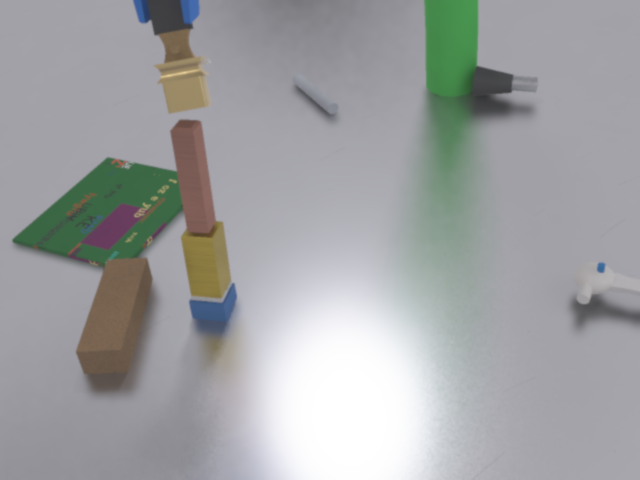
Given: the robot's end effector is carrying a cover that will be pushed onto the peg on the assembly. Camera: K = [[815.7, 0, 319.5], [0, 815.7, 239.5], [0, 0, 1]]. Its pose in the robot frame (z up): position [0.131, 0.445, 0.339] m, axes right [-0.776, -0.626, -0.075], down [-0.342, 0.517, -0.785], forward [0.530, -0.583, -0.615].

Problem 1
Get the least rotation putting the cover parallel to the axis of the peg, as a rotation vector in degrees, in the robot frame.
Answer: [-11, -19, -1]
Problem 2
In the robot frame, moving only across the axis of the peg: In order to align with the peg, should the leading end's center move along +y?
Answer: Yes
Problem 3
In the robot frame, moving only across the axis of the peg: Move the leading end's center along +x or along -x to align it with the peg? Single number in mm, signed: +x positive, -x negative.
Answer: 2
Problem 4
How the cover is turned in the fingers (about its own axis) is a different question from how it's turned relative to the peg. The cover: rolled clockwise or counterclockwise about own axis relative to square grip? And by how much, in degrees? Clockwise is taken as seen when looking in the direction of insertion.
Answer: 13° counterclockwise
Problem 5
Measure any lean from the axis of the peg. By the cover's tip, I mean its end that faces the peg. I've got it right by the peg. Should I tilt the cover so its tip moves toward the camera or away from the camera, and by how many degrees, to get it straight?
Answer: Tip away from the camera, 21°
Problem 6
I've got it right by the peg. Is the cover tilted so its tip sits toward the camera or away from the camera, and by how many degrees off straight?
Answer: Tip toward the camera, 21°
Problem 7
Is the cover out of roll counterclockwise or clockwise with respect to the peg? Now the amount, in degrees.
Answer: 15° counterclockwise
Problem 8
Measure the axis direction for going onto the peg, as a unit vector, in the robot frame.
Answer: [-0.04, 0.08, -1.00]
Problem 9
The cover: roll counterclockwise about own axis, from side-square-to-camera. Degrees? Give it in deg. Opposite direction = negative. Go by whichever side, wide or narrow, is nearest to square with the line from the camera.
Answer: -9
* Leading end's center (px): [190, 109]
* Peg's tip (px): [185, 123]
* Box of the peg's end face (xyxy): [173, 119, 197, 128]
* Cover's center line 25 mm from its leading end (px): [180, 62]
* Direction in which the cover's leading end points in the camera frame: [0.18, 0.96, 0.21]
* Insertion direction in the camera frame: [0.06, 0.84, 0.54]
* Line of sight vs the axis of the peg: 66°
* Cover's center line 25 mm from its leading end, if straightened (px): [183, 64]
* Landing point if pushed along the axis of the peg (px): [192, 121]
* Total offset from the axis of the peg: 4 mm
